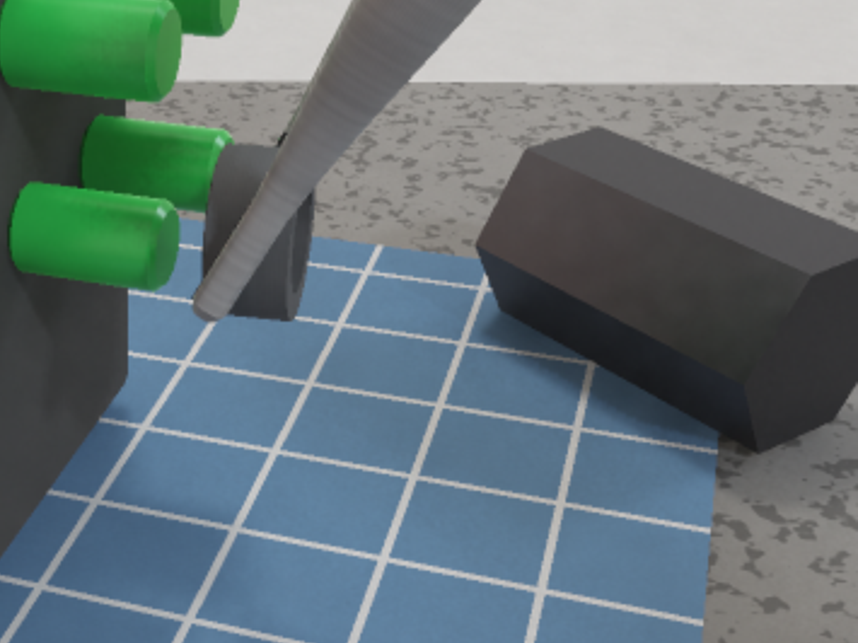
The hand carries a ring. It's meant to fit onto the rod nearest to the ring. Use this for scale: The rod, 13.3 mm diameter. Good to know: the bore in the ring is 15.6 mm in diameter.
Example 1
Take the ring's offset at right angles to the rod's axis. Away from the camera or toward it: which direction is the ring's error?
Toward the camera.
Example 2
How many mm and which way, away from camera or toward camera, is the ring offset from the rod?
7.1 mm toward the camera.
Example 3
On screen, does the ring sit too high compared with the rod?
Yes
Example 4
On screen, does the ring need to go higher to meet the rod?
No
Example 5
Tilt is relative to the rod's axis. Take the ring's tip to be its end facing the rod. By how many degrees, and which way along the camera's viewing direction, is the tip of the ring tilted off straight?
5° toward the camera
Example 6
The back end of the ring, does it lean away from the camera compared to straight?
Yes
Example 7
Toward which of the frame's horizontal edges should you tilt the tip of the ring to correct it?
Toward the top edge
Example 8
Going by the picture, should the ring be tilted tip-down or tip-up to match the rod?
tip-up
